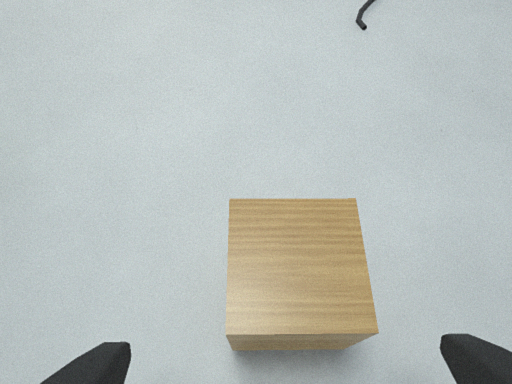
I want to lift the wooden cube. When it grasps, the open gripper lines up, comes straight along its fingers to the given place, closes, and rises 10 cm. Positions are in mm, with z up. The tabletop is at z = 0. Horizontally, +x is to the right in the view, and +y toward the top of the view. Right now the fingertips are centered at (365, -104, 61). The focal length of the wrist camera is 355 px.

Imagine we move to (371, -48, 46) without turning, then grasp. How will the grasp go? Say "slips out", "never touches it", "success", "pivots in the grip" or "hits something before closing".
success

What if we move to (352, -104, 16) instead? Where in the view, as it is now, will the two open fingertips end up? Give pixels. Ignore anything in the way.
(130, 362) and (352, 356)

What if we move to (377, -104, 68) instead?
(171, 347) and (500, 339)

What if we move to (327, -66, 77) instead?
(2, 195) and (301, 190)
